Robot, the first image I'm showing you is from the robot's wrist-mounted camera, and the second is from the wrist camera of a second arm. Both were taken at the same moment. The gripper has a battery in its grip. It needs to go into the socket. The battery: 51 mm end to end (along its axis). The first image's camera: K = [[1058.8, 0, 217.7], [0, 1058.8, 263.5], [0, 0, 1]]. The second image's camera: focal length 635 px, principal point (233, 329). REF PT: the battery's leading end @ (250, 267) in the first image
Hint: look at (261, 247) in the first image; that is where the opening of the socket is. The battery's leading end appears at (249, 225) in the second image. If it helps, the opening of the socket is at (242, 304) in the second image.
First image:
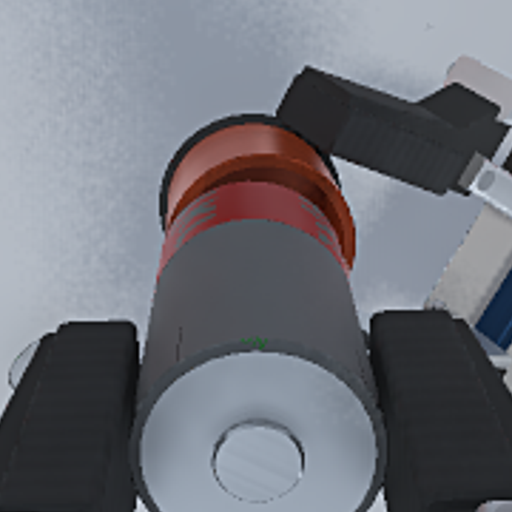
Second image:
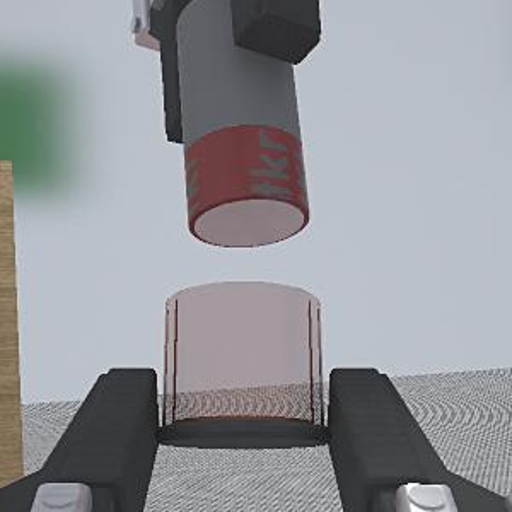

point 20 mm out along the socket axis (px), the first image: (272, 290)
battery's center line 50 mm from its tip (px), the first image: (258, 457)
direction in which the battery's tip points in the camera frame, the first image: [0.01, -0.37, 0.93]
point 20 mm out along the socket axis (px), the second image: (242, 212)
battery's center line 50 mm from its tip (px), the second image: (232, 28)
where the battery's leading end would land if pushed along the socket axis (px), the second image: (249, 310)
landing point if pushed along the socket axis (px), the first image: (243, 229)

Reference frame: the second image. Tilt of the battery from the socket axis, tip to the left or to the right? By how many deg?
right, 4°

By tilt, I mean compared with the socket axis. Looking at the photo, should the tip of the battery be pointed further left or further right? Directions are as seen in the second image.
It should be pointed further left.

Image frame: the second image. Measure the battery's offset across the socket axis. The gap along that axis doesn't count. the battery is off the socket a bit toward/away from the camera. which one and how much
away, 4 mm

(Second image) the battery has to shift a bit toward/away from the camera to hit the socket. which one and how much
toward, 4 mm

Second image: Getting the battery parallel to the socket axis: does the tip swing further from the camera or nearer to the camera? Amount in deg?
further, 1°

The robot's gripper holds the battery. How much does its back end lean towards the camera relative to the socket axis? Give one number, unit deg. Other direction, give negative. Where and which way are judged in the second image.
-1
